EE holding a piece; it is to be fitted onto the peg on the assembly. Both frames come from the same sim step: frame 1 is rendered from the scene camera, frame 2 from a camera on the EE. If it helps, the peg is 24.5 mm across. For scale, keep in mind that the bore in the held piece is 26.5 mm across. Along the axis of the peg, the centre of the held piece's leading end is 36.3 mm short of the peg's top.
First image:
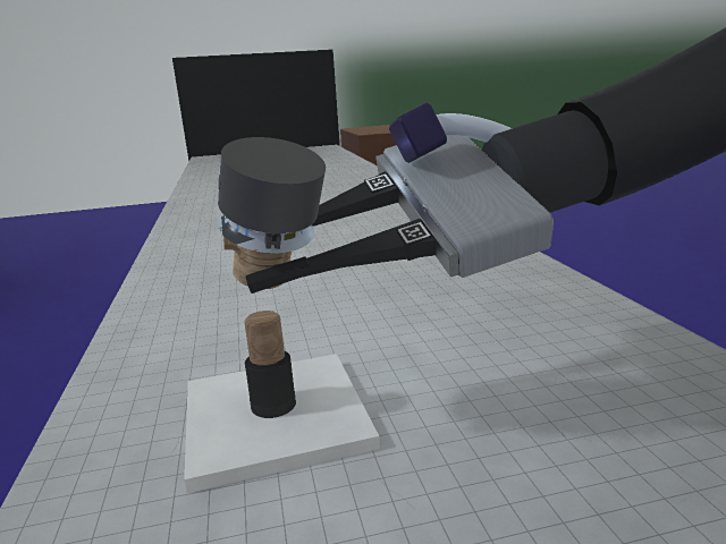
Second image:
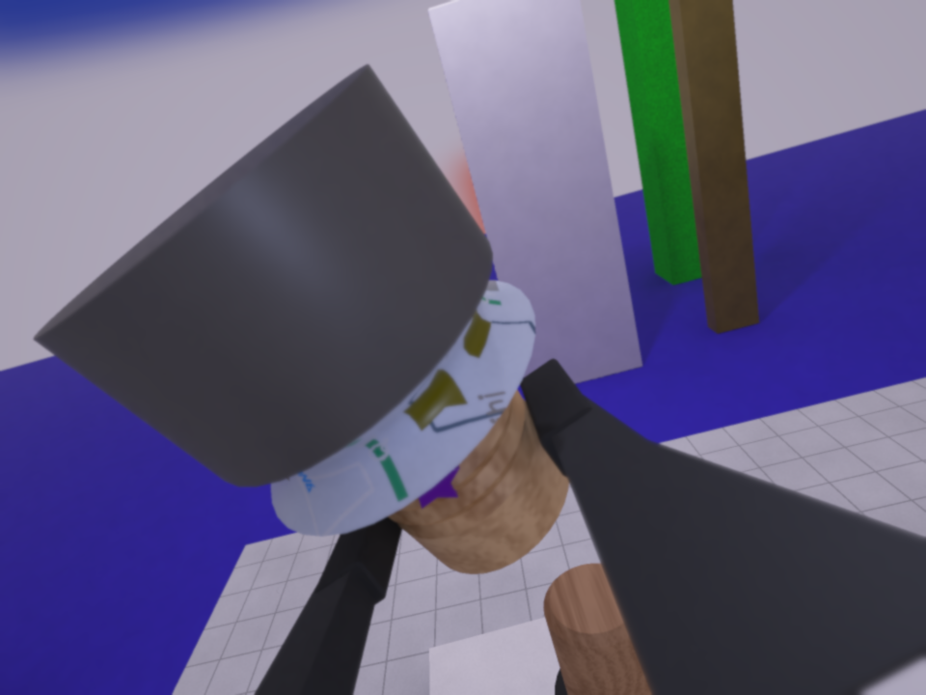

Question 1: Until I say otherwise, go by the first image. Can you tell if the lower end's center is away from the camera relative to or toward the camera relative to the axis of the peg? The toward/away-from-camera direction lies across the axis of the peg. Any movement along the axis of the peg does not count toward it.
Toward
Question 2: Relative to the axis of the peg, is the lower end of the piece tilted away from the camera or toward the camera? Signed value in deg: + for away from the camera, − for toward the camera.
19
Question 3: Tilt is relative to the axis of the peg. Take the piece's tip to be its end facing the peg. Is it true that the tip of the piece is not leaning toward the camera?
Yes
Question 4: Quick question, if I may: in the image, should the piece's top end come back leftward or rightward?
It should come back 11° leftward.
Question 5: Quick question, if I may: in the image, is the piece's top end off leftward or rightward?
It is off 11° rightward.
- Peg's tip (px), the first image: (262, 316)
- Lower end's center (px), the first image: (260, 272)
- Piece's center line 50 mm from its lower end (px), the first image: (269, 204)
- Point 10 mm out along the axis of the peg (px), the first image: (260, 303)
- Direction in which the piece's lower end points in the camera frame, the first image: [-0.20, 0.80, 0.56]
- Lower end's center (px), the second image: (495, 495)
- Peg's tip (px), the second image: (592, 596)
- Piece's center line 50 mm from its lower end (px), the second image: (341, 333)
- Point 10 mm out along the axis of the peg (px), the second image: (584, 564)
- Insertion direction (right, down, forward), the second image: [0.27, 0.90, 0.36]
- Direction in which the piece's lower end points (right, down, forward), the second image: [0.55, 0.68, 0.49]
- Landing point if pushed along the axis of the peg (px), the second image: (533, 618)
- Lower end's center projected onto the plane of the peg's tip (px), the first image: (267, 324)
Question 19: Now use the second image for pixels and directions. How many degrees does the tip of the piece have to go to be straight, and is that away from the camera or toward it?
11°, toward the camera
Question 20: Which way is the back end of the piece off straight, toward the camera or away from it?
Toward the camera, by 11°.
